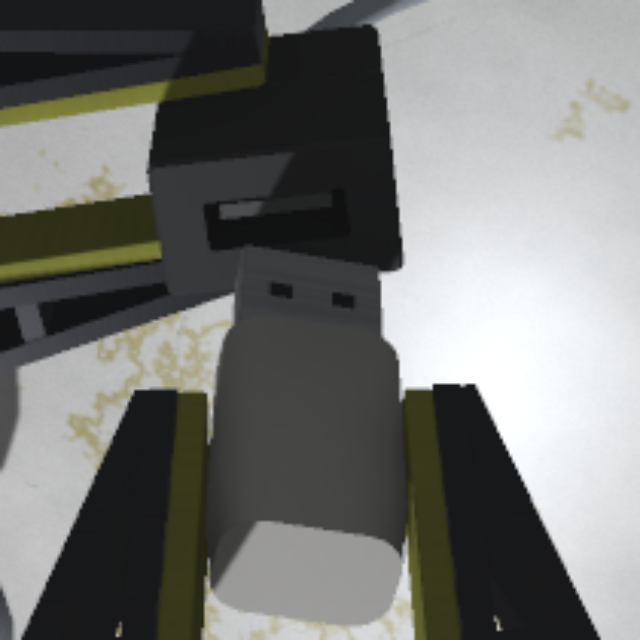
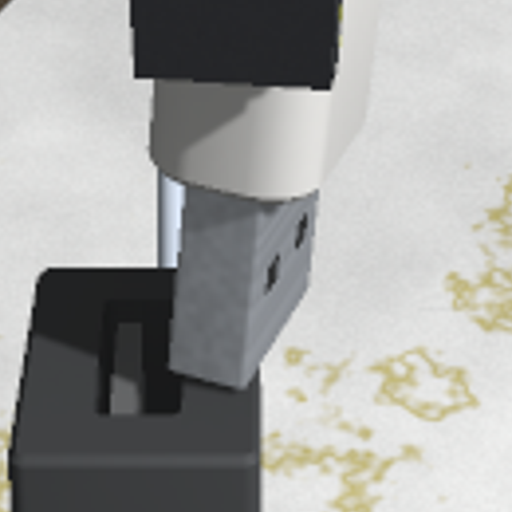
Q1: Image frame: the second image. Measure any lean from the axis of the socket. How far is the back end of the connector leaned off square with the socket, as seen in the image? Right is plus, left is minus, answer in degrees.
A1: 5°
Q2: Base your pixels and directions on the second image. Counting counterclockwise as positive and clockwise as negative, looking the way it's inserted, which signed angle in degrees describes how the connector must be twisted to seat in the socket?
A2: 19°
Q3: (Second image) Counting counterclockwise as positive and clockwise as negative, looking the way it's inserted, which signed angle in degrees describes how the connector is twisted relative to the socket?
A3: -19°
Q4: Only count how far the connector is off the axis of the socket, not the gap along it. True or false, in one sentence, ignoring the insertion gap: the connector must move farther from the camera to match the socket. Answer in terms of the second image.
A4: False, it must not move farther from the camera.
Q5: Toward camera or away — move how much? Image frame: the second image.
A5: 1.8 mm toward the camera.
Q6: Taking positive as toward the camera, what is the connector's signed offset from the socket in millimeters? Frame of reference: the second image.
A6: -1.8 mm
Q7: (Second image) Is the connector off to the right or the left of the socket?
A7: It's off to the right.
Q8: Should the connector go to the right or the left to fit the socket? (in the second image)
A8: It should go to the left.
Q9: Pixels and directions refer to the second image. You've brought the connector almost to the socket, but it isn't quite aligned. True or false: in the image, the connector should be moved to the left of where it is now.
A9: True
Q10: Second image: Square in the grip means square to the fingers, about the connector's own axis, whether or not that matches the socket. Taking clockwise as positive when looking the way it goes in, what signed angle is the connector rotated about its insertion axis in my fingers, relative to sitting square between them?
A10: 12°
